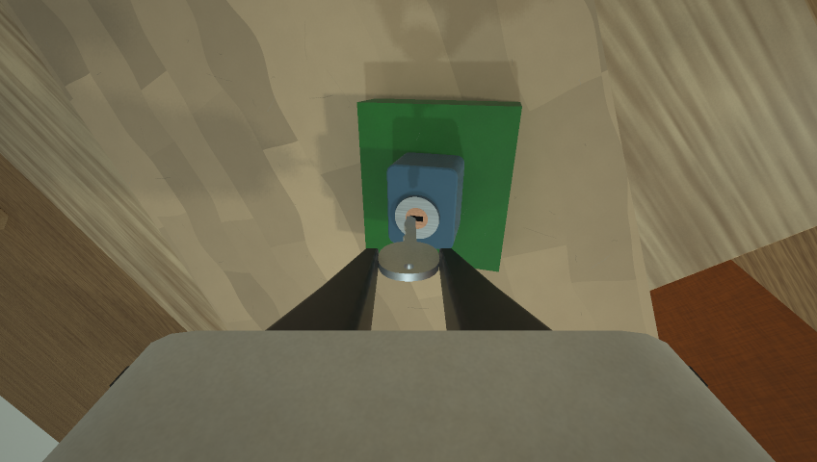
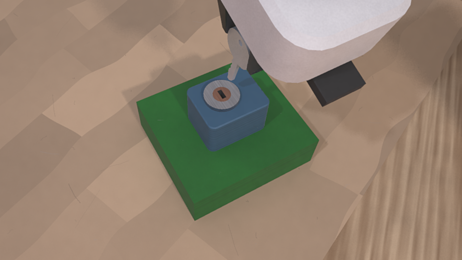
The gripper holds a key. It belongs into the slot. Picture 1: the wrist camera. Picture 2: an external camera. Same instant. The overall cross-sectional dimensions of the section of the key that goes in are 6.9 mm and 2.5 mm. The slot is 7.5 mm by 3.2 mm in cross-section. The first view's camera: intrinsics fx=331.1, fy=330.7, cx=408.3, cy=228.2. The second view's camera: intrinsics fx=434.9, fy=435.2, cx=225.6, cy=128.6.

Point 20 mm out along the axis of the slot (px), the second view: (222, 75)
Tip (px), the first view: (408, 218)
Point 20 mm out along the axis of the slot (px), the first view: (407, 233)
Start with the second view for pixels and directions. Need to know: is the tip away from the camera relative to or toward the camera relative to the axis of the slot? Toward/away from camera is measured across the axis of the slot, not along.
Away
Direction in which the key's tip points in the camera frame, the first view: [0.00, -0.45, 0.89]
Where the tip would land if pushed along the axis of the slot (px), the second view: (228, 90)
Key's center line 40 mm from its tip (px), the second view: (240, 48)
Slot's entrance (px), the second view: (221, 94)
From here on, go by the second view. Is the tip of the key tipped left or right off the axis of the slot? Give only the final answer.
Left
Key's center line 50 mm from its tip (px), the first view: (408, 273)
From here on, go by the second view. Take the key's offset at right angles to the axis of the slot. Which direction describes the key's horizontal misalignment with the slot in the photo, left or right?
Right
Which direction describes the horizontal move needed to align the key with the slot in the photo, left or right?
Left
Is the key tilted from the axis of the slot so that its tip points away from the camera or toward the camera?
Away
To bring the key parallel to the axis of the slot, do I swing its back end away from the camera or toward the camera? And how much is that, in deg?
Away, 13.6°
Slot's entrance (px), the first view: (416, 218)
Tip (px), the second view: (229, 77)
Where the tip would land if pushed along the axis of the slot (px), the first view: (415, 208)
